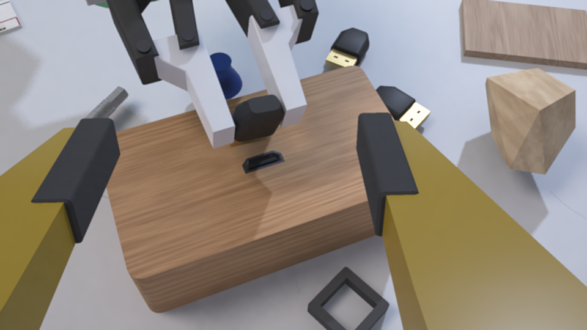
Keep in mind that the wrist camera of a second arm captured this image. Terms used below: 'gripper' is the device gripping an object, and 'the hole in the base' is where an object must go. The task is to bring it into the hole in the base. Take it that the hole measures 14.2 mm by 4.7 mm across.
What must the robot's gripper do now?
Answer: Tilt the object's rear end 14° left and 12° to the far side, pivoting on its tip. Move the object 5.4 mm right and 4.1 mm to the near side. Then slide it straight in.
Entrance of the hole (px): (262,161)
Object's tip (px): (246,138)
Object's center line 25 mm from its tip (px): (262,107)
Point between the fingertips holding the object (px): (259,126)
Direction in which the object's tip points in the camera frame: [-0.29, 0.37, 0.89]
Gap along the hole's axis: 9.7 mm
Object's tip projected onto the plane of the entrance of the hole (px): (247,153)
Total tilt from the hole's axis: 19°
